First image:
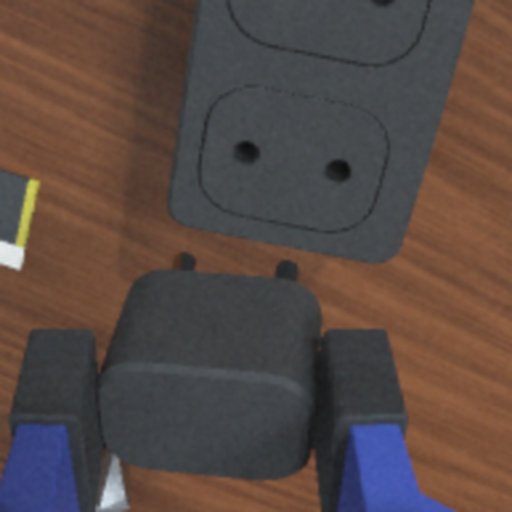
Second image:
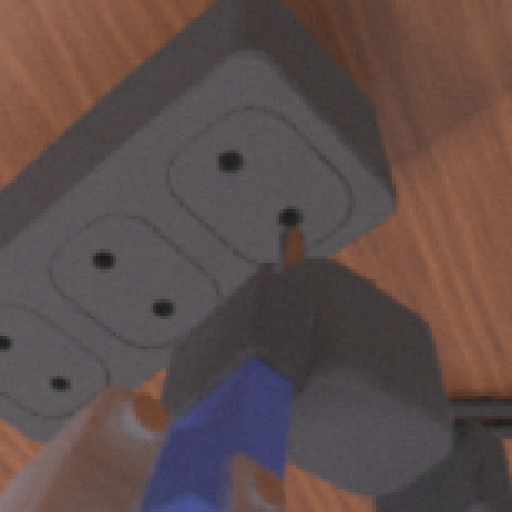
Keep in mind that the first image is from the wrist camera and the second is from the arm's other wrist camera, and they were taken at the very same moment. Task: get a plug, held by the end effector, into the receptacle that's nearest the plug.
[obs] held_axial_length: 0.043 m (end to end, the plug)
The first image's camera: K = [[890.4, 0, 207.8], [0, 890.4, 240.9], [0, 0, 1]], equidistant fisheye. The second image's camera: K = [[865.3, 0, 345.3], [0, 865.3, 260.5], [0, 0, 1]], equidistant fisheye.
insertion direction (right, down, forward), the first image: [0.13, -0.54, 0.83]
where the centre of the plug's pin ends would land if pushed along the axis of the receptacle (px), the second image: [320, 187]
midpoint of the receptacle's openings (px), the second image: [261, 191]
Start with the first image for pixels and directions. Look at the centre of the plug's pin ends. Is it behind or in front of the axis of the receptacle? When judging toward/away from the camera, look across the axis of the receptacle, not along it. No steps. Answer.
behind
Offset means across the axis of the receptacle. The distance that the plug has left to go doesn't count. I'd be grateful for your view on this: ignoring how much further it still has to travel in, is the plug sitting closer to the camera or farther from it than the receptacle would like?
farther
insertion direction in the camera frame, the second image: [-0.09, -0.62, 0.78]
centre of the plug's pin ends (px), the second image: [329, 260]
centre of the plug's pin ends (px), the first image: [235, 264]
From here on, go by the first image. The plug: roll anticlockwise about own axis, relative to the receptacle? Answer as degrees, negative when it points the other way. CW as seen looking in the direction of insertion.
9
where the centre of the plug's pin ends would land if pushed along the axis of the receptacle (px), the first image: [248, 196]
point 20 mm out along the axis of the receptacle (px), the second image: [262, 249]
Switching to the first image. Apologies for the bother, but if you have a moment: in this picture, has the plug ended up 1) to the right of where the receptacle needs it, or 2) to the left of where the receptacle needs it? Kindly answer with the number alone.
2
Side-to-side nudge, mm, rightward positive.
8.0 mm
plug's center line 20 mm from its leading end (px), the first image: [222, 331]
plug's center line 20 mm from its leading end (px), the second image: [339, 334]
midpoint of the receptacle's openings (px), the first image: [292, 162]
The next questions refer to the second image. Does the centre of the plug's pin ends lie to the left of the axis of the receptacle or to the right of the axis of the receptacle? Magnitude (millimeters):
12.3 mm right
